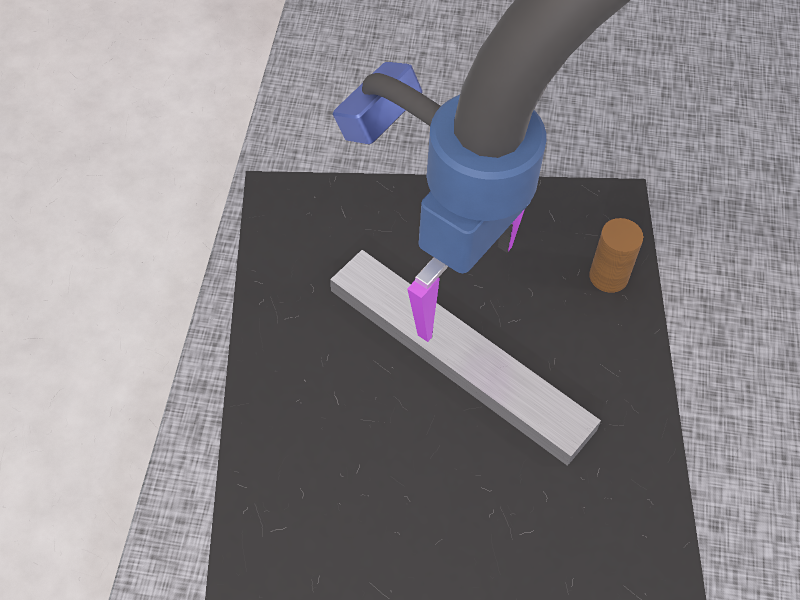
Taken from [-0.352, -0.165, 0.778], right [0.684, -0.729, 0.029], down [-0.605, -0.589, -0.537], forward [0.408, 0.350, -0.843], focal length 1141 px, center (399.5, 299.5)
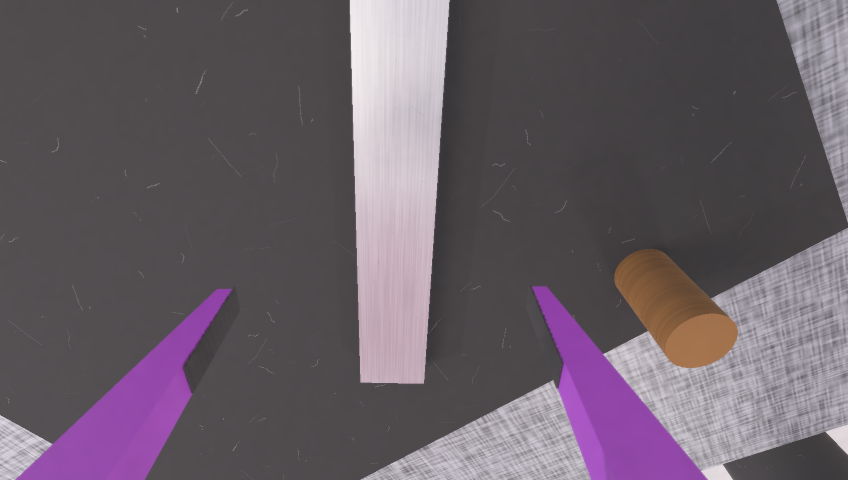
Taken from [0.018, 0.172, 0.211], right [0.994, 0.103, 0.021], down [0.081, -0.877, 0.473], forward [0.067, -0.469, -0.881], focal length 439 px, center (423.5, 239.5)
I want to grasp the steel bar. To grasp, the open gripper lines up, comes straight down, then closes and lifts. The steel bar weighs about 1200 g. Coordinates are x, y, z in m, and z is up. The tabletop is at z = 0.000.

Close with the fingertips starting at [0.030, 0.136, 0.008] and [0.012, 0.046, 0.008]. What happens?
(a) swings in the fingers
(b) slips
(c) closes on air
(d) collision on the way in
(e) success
d
